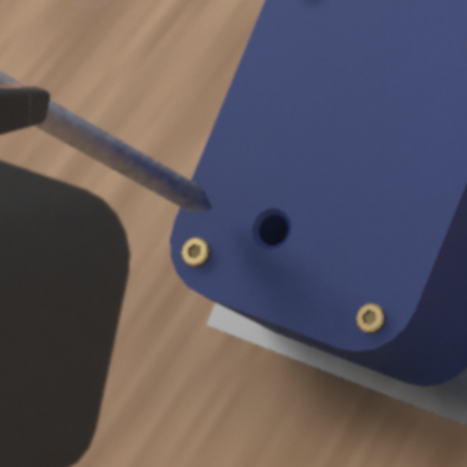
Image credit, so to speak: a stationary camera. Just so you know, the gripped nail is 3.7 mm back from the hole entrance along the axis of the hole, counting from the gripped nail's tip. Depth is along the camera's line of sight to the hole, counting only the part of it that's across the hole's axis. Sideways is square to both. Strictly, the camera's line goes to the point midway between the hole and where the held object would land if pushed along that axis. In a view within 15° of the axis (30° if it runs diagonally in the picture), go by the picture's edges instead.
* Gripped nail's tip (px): (210, 207)
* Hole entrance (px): (271, 229)
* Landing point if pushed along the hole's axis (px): (220, 213)
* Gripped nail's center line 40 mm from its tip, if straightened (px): (87, 137)
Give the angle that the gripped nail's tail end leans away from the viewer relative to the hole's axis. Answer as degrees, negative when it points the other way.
1
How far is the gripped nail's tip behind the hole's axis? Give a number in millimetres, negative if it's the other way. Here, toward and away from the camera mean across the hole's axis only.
8
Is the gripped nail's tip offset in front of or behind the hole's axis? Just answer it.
Behind
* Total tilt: 1°
